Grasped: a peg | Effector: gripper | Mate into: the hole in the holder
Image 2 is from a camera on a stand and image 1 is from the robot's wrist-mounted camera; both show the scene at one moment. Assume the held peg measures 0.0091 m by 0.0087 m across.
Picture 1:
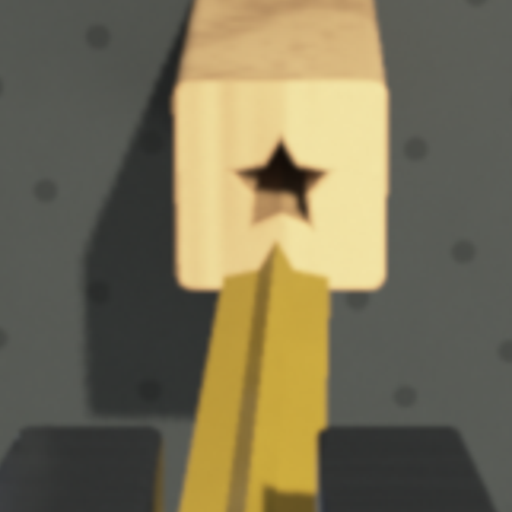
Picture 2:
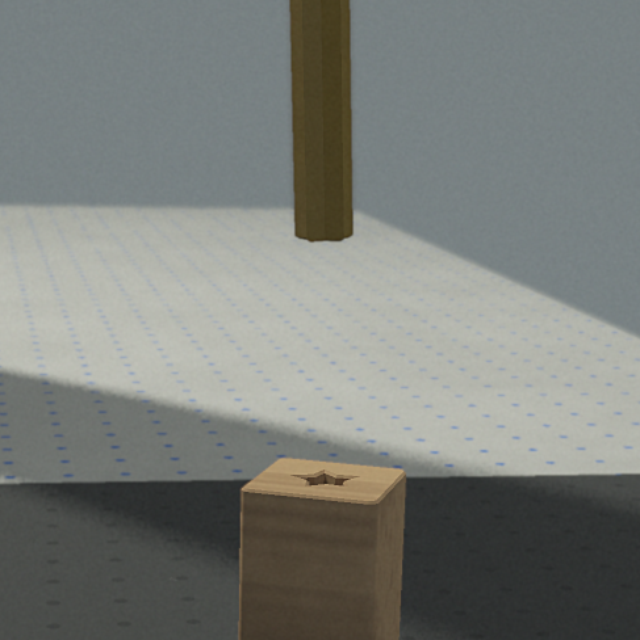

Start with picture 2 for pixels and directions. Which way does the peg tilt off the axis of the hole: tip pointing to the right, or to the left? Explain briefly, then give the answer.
Tip at (324, 239)
30 mm back along its center line: (320, 38)
If it were straight, that would be at (330, 38)
The difference has a component of 9.4 px to the left
At about 6.74 px/mm, that's 9.4 / 6.74 = 1.4 mm
Its rear end leans asin(1.4 / 30) = 3° that way, so its tip points to the right
=> right
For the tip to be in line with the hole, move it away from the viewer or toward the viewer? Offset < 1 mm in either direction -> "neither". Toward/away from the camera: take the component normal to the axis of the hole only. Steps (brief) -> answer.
Picture 2: tip at (324, 239), hole at (325, 478)
Picture 1: tip at (276, 291), hole at (280, 188)
Let g be the gap along the axis, d the offset away from picture 2's camera, and s the offset to the right in picture 2
s ≈ -1.3 mm
In picture 2 it looks 36.6 mm out along the axis: 0.97 g + 0.26 d = 36.6
In picture 1 it looks -0.1 mm across the axis (right is positive): 0.96 d + 0.3 s = -0.1
Solving: g = 37.7 mm, d = 0.3 mm
=> neither
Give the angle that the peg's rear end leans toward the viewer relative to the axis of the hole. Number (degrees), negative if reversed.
0
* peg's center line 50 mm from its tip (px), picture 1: (255, 496)
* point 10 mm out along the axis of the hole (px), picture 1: (279, 216)
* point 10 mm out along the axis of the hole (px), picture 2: (327, 417)
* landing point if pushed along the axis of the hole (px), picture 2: (317, 477)
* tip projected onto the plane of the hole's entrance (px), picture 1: (280, 174)
